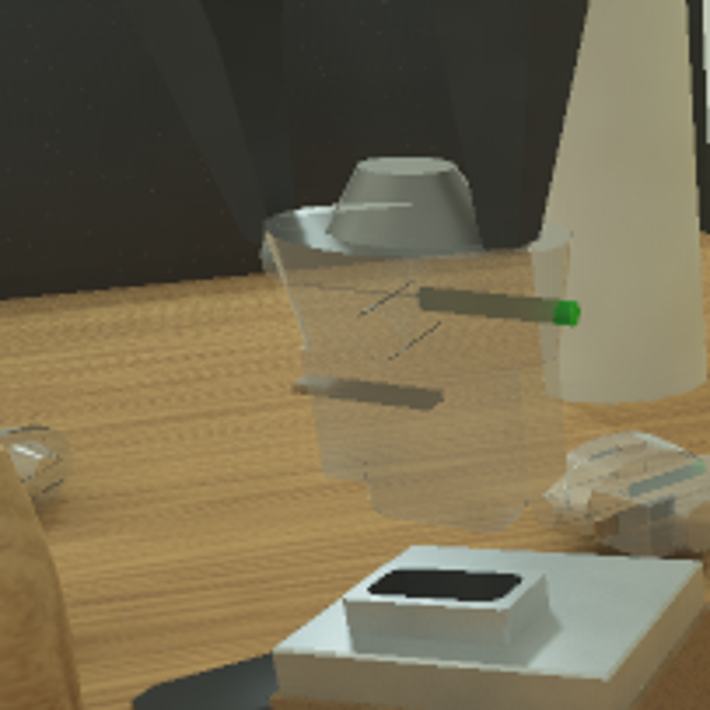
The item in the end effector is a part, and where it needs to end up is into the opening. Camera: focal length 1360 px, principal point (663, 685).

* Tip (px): (449, 508)
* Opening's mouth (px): (444, 584)
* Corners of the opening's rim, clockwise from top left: (358, 593), (395, 566), (529, 574), (498, 603)
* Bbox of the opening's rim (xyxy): [358, 566, 529, 603]
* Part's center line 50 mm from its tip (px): (416, 250)
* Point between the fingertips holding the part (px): (384, 245)
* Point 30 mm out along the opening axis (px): (423, 436)
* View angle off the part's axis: 64°
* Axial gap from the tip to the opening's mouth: 14.8 mm
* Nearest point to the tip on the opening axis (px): (434, 513)
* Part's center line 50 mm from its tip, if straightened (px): (412, 242)
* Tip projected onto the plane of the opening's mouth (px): (459, 579)
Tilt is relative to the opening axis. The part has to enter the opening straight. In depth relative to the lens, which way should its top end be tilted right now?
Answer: Away from the lens
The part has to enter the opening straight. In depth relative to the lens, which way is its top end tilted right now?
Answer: Toward the lens
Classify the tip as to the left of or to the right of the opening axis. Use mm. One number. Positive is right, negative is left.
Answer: 3.1
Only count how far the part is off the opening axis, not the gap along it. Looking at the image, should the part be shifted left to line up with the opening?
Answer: Yes
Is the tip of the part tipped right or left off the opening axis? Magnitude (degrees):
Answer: Left, 1°
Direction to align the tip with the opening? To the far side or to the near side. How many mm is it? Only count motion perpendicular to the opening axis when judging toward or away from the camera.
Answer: Near side, 1.4 mm
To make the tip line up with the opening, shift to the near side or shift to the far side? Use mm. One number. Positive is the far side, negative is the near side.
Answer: -1.4
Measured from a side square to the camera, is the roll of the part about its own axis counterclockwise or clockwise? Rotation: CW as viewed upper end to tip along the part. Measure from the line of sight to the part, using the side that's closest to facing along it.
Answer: Clockwise
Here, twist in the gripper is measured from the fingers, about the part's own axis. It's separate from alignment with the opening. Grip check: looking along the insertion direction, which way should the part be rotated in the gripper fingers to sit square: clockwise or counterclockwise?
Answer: Clockwise
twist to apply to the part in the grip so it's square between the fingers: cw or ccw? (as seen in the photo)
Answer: cw
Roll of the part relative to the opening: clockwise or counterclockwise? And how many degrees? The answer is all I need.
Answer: Clockwise, 2°
